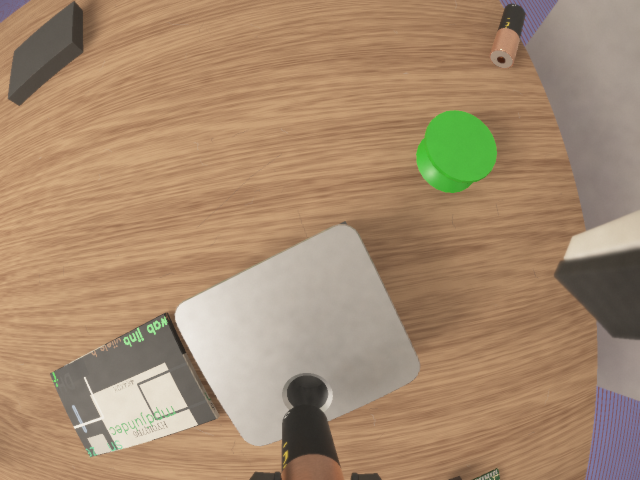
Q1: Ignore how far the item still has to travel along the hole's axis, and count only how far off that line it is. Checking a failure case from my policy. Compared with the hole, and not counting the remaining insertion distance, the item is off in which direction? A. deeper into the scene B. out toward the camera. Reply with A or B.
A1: A
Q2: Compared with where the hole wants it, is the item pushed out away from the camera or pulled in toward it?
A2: Pushed out
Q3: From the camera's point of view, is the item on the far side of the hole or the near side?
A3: The far side
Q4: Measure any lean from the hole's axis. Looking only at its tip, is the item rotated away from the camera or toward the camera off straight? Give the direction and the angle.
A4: Away from the camera, 2.9°
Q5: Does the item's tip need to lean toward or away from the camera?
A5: It needs to lean toward the camera.
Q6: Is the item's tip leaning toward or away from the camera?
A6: It's leaning away from the camera.
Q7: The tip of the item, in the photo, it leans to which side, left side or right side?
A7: left
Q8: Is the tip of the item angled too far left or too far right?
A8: Too far left
